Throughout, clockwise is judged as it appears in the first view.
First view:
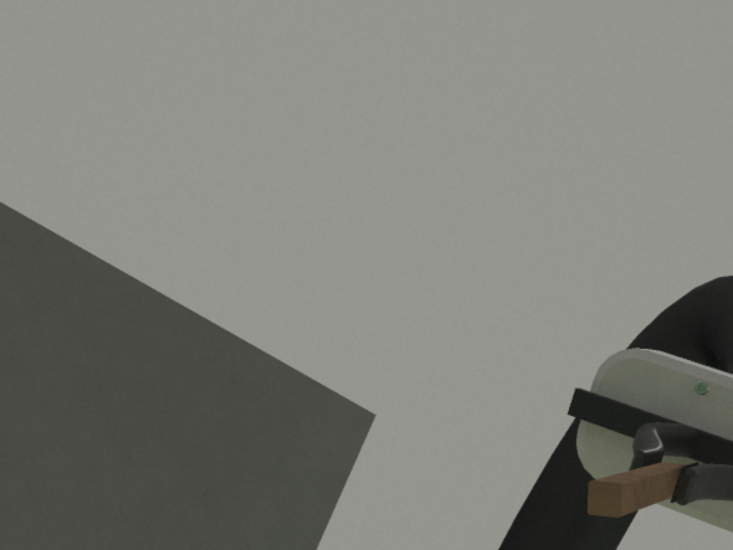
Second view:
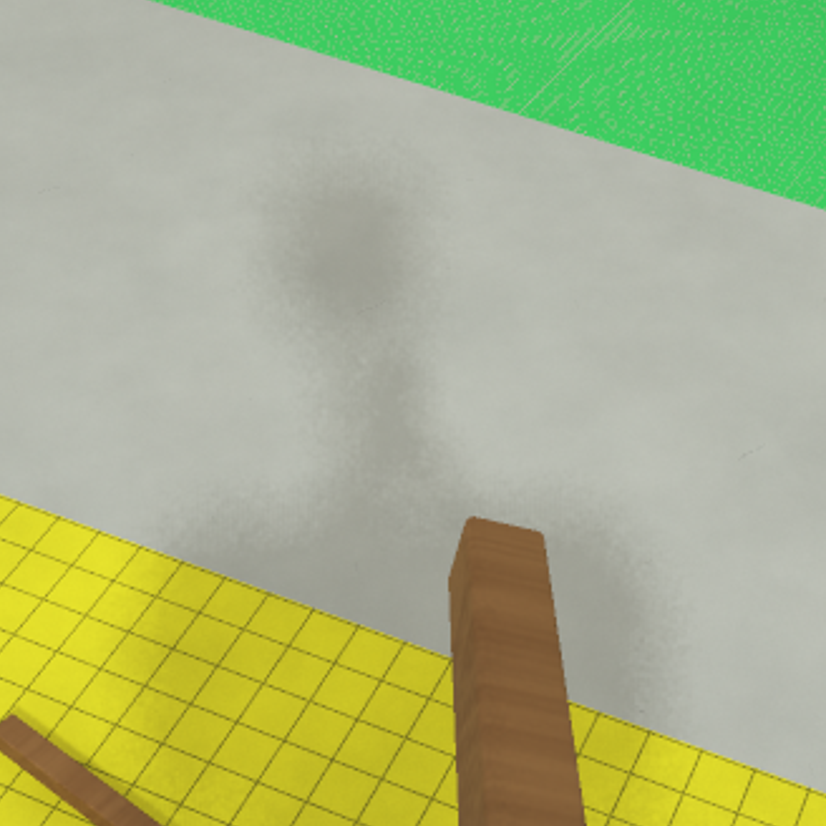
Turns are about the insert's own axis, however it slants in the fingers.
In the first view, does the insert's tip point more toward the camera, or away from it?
toward
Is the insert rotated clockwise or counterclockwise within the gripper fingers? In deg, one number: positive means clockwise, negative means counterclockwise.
-15
